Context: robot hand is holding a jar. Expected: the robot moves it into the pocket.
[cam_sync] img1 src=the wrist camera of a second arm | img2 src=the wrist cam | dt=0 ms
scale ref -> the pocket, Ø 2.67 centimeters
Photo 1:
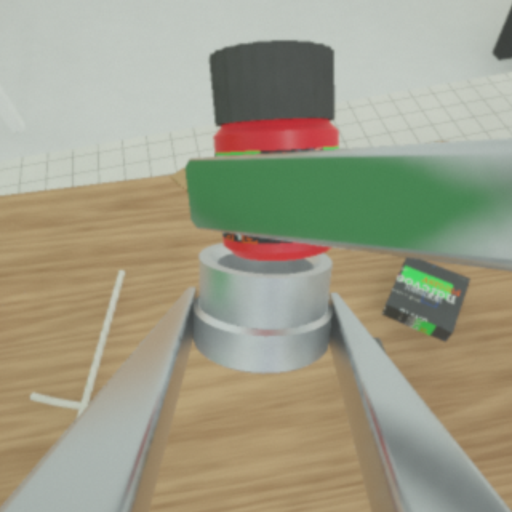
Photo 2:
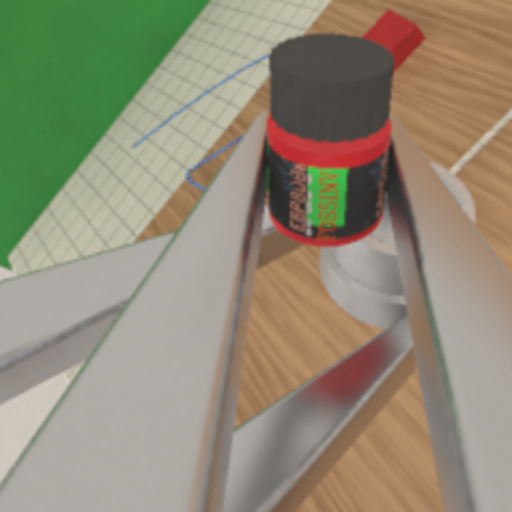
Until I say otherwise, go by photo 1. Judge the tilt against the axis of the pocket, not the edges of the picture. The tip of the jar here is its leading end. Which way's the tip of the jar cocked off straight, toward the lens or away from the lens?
Toward

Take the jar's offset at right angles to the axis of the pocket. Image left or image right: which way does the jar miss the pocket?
Image right

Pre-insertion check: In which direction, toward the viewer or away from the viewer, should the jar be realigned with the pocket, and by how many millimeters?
Away from the viewer, 25 mm

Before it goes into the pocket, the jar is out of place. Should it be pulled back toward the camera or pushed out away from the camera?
Pushed out

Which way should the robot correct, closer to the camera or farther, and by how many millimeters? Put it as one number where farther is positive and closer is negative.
+25 mm

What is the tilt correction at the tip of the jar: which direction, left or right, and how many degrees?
Left, 6.8°
